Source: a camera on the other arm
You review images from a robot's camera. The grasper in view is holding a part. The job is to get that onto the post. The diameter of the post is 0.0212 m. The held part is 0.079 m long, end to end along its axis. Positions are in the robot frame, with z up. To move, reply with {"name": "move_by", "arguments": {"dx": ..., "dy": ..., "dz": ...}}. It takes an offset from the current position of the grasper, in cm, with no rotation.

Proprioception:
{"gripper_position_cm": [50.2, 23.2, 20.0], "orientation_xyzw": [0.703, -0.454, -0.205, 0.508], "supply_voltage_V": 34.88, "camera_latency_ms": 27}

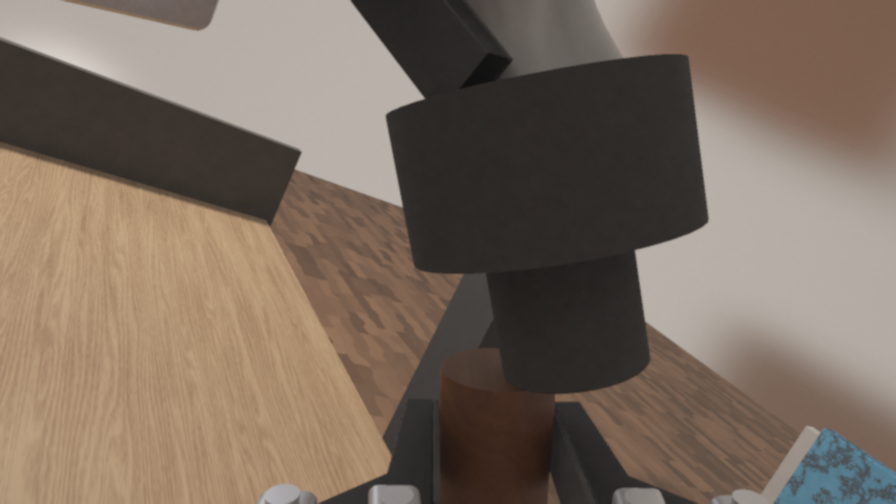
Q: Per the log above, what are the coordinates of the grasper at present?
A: [50.2, 23.2, 20.0]
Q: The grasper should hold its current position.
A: {"name": "move_by", "arguments": {"dx": 0.0, "dy": 0.0, "dz": 0.0}}
